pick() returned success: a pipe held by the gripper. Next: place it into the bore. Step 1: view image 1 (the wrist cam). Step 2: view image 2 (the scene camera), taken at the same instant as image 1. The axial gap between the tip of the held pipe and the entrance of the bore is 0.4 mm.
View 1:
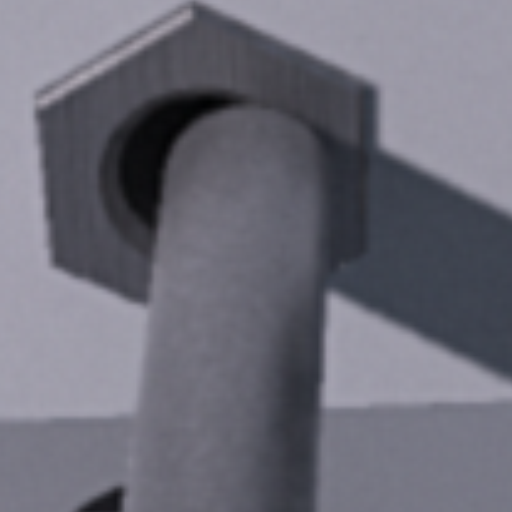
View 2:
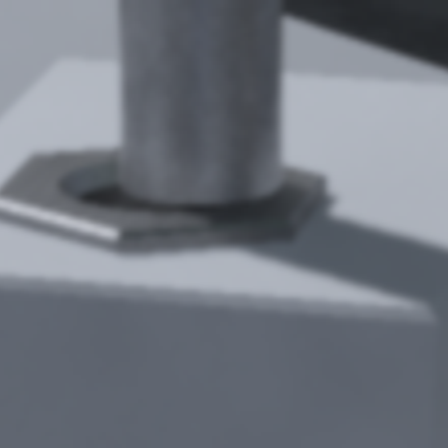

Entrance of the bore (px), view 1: (202, 181)
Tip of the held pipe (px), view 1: (249, 182)
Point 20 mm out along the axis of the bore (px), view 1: (197, 347)
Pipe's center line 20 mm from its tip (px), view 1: (234, 347)
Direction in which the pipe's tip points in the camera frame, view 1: [0.08, -0.63, 0.77]
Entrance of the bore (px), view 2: (158, 185)
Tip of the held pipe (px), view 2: (201, 183)
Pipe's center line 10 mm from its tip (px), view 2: (200, 41)
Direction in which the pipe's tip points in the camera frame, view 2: [0.04, 0.91, 0.41]
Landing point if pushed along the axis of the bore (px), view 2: (201, 188)
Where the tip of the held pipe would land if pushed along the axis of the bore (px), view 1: (249, 179)
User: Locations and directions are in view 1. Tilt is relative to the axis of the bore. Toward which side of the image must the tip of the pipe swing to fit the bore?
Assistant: Left
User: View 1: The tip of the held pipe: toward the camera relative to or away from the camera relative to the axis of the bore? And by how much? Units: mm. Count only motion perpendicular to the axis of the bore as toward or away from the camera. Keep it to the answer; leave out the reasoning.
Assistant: Toward, 0.2 mm
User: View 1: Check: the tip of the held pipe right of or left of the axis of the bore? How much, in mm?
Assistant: Right, 3.1 mm
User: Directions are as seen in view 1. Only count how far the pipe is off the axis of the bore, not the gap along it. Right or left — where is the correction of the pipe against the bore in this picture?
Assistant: Left
